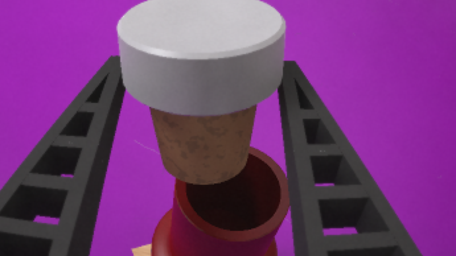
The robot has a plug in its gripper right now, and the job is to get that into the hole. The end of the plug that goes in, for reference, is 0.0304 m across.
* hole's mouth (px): (233, 188)
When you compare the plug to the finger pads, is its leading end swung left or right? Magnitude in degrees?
right, 1.5°
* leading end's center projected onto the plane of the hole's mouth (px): (200, 179)
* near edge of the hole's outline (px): (225, 229)
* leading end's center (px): (204, 155)
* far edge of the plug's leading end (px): (213, 130)
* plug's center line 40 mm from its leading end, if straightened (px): (222, 57)
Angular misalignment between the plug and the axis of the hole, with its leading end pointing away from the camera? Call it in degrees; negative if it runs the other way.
-13.4
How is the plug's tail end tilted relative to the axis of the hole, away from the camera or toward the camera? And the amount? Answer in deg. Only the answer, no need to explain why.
away, 13.4°
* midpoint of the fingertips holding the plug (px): (202, 68)
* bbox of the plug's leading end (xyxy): [161, 130, 247, 184]
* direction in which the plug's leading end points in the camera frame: [-0.01, 0.90, 0.43]
